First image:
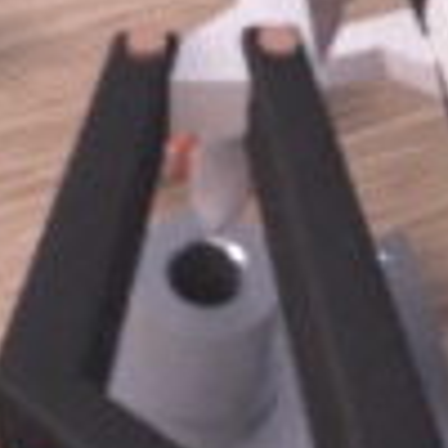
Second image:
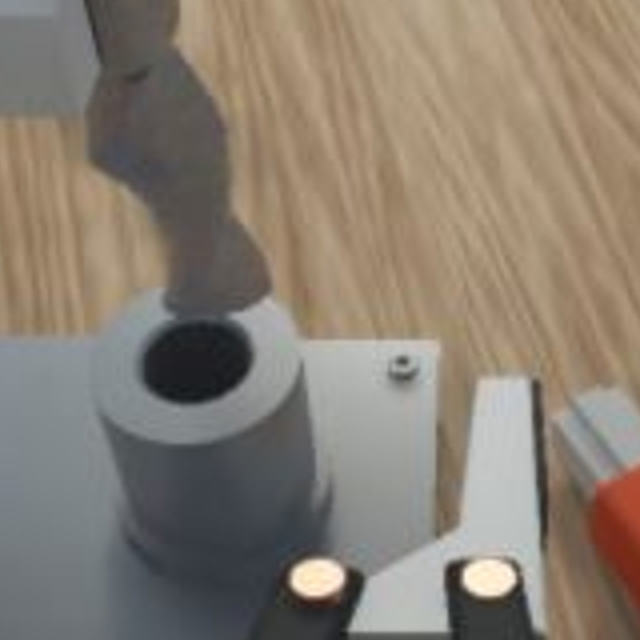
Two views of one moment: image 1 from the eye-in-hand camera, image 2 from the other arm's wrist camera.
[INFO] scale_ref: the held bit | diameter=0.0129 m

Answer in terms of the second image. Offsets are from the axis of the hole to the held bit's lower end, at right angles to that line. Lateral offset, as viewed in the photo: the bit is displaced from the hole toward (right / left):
Right

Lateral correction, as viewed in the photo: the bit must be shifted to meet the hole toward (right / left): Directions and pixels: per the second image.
Left

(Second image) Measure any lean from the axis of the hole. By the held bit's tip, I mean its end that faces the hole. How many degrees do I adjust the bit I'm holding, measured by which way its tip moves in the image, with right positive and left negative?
-5.5°

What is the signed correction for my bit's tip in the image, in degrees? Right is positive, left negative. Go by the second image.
-5.5°

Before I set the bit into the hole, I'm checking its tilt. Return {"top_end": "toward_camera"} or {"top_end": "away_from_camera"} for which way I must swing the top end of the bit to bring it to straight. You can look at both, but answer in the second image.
{"top_end": "away_from_camera"}

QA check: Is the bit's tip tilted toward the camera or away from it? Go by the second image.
The tip is tilted 15.5° away from the camera.

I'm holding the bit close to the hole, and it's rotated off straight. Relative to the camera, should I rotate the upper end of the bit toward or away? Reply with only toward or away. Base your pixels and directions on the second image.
away

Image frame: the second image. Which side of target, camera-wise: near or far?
Near.

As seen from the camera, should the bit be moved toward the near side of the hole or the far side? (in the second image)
far
